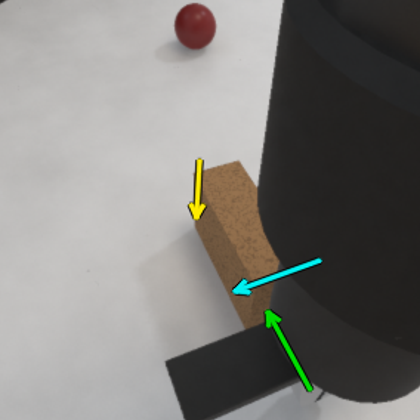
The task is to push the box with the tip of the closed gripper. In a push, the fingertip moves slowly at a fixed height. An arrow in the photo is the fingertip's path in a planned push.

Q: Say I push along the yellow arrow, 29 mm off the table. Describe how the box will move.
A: It slides, and turns counterclockwise by about 10° (seen from above).
